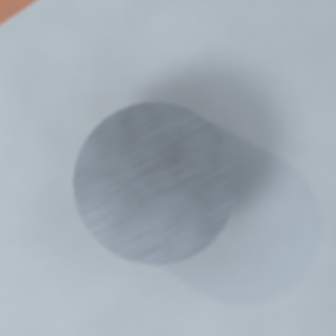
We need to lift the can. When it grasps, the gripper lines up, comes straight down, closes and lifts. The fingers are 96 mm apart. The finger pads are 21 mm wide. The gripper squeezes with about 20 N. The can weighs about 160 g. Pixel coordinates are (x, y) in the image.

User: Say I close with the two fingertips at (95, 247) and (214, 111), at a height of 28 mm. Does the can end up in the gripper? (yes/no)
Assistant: yes
